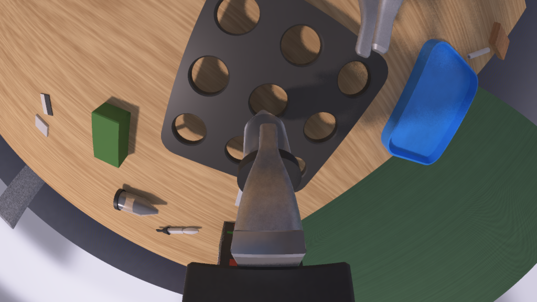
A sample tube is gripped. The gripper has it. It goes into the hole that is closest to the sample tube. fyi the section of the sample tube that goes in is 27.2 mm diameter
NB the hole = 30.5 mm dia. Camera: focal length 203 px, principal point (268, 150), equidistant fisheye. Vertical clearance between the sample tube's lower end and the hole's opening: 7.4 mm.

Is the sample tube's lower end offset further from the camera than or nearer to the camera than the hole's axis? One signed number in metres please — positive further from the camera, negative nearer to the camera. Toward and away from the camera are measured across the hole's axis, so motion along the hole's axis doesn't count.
0.0052
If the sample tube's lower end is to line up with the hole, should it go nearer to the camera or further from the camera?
Nearer
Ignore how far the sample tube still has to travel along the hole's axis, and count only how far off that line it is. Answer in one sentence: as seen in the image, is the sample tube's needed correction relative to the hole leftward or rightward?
Its needed correction is rightward.
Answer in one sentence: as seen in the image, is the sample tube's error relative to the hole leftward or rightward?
Its error is leftward.
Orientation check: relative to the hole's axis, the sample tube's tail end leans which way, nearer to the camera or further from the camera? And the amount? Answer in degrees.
5° further
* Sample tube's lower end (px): (263, 113)
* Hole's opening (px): (269, 103)
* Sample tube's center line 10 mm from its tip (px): (263, 120)
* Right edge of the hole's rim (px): (288, 101)
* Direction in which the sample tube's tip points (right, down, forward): [-0.07, -0.64, 0.76]
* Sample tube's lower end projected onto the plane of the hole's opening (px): (262, 109)
